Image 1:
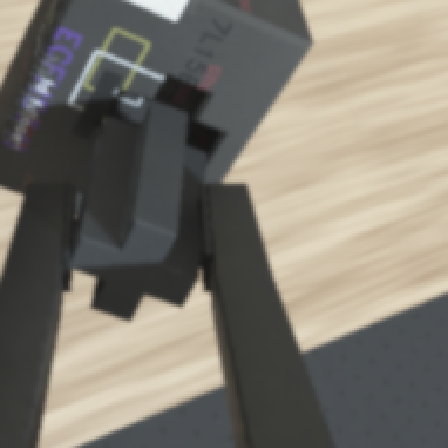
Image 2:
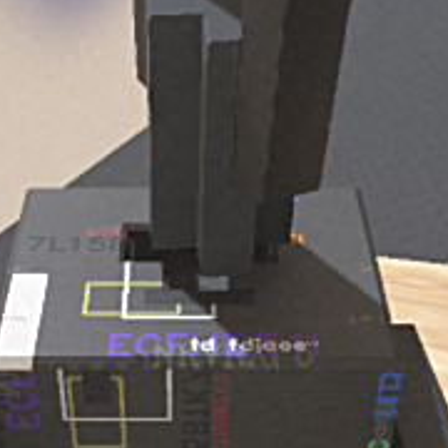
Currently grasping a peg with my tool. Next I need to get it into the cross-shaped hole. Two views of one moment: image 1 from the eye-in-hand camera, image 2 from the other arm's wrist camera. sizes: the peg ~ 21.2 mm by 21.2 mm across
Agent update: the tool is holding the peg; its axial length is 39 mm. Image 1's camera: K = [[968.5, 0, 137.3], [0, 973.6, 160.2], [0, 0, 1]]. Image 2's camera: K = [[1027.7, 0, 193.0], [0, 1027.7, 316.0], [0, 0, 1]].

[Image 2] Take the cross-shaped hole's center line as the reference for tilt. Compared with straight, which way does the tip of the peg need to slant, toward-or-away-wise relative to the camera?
Toward the camera
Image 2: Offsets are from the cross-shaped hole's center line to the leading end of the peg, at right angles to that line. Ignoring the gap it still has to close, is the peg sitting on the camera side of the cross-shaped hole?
Yes
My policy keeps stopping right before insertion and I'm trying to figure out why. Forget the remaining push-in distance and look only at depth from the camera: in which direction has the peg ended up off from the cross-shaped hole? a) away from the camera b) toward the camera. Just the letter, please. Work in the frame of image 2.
b
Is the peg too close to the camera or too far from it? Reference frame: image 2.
Too close
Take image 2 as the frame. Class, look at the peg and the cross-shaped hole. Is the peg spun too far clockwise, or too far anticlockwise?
anticlockwise
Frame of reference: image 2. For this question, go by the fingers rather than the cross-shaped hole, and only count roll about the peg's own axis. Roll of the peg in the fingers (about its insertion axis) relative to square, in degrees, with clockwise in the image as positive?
21°
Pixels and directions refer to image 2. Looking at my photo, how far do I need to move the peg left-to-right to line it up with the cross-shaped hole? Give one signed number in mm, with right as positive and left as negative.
-3.2 mm
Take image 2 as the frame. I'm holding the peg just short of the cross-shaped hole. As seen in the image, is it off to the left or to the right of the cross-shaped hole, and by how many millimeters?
To the right, 3.2 mm
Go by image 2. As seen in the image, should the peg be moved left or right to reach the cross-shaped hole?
Left
